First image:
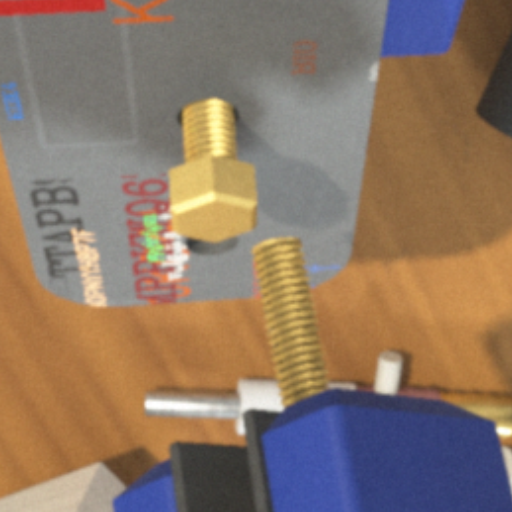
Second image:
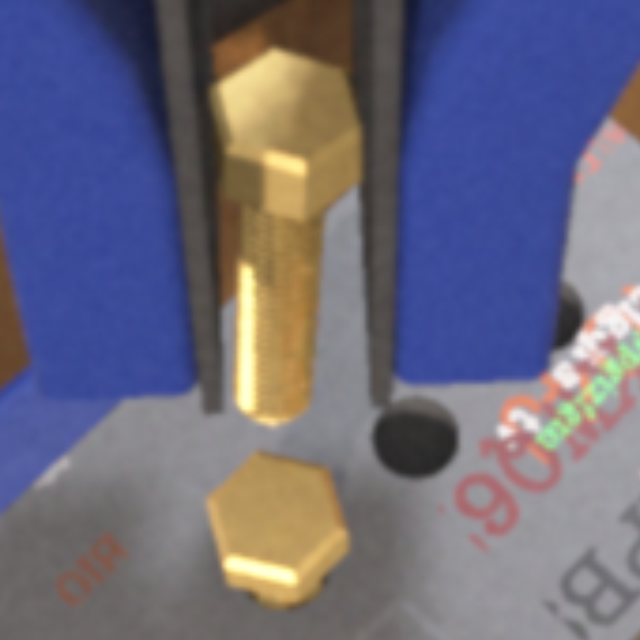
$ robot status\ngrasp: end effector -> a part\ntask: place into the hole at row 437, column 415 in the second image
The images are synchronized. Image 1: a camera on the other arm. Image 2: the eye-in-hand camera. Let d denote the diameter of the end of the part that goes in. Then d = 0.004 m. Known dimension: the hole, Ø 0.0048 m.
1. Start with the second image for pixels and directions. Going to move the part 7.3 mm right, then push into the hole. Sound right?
Not yet. Tilt the part's rear end 5° left and 13° towards the camera, pivoting on its leading end. Then make that move, and slide it straight in.
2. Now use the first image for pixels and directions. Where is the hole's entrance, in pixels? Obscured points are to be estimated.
(210,184)
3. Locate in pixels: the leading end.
(276,244)
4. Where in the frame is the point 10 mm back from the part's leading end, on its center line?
(301,375)
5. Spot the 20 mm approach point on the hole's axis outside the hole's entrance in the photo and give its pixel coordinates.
(224,415)
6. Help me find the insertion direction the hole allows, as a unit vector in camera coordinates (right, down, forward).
[-0.09, -0.81, 0.59]
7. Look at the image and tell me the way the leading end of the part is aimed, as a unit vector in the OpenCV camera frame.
[-0.19, -0.90, 0.38]
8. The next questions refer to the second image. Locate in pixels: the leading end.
(273,393)
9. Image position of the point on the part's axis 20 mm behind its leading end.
(286,139)
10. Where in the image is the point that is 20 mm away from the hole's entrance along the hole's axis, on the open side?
(418,294)
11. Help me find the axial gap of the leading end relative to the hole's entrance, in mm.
9.0 mm
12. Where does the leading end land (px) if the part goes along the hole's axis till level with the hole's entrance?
(280,452)
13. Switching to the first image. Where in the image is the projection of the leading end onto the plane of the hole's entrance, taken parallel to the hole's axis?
(267,144)
